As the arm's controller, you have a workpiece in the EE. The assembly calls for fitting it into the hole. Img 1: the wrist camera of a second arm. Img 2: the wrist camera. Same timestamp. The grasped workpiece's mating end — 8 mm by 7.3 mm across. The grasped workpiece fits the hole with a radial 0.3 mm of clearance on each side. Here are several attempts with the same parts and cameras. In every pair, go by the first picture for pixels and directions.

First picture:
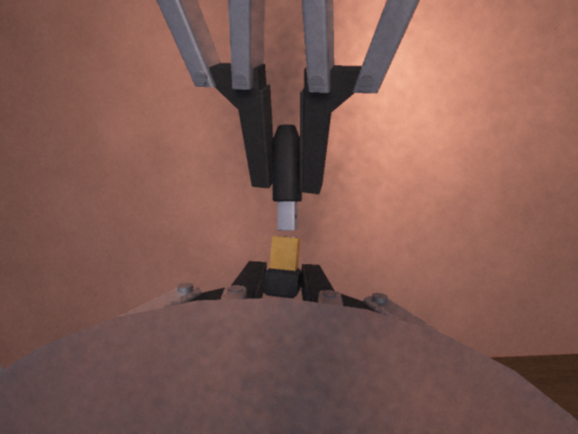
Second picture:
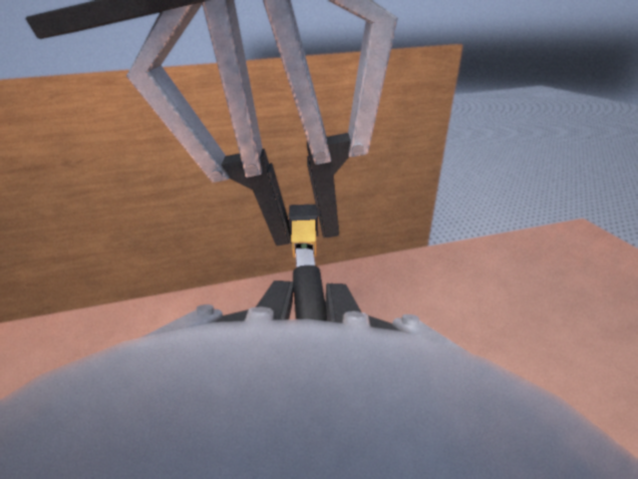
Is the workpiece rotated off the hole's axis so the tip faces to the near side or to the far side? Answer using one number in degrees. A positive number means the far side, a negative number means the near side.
+4.1
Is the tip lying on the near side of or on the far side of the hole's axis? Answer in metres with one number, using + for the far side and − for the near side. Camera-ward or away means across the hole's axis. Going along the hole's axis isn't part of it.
0.0000
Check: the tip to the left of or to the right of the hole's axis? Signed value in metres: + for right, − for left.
+0.0001

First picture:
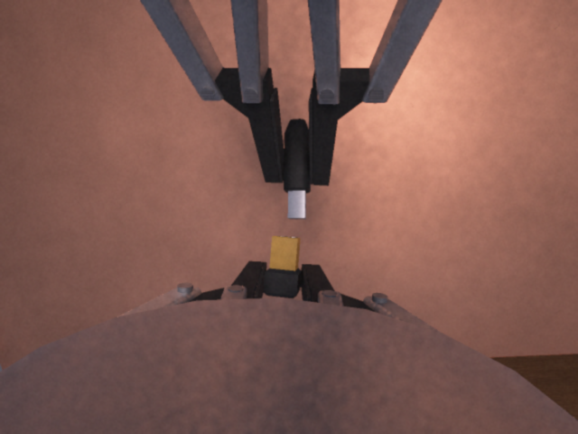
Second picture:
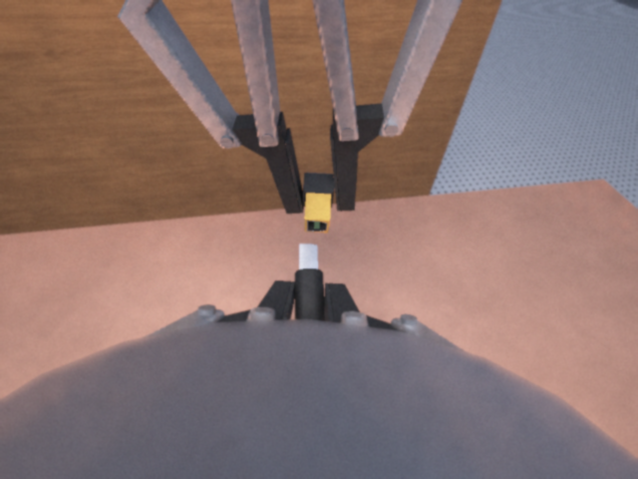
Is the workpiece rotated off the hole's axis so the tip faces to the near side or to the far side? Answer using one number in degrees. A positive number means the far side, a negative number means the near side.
-0.6
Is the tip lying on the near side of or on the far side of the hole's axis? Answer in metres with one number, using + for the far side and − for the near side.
+0.0040
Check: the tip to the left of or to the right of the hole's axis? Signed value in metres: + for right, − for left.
+0.0037

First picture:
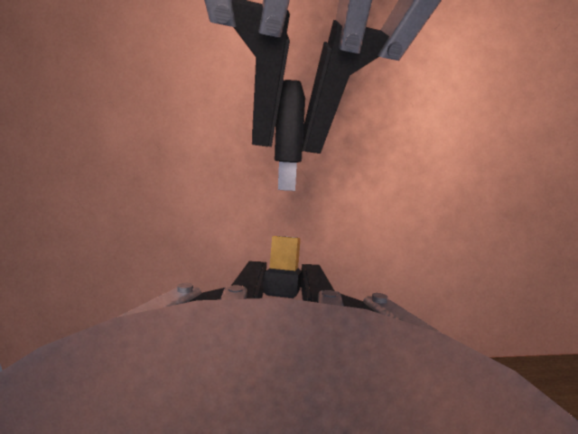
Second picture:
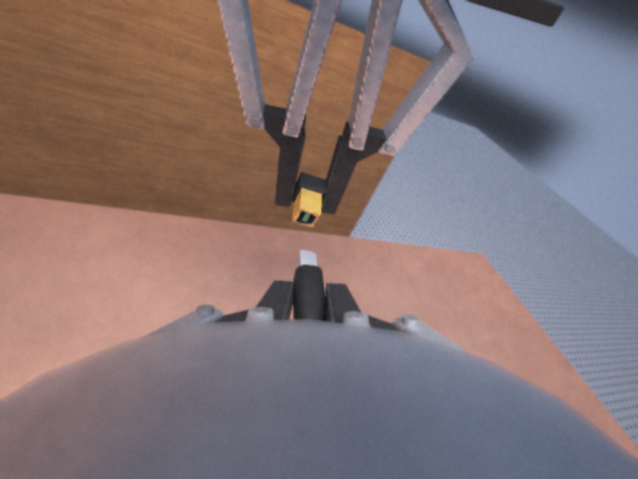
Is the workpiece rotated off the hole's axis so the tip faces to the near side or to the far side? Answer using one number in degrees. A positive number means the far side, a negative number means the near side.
+17.1
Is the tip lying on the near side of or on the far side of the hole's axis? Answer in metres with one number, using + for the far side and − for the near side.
+0.0025
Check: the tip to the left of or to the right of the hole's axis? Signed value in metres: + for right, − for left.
-0.0018
